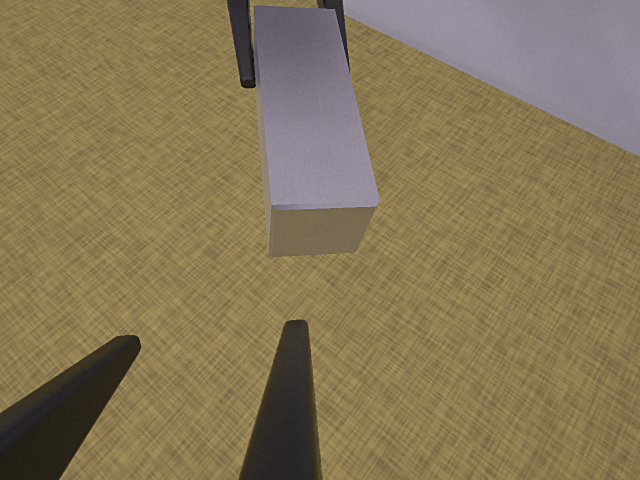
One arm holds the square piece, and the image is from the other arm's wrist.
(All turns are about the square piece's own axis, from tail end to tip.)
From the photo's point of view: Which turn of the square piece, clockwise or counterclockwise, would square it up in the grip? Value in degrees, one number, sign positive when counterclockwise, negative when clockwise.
+7.0

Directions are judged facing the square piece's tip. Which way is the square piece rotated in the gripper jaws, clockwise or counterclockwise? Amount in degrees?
clockwise, 7.0 degrees

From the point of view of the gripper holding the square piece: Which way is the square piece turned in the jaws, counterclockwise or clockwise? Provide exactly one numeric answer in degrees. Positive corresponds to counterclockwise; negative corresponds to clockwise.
+7.0

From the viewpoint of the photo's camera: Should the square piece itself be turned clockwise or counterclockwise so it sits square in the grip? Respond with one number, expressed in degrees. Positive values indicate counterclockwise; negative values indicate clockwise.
+7.0
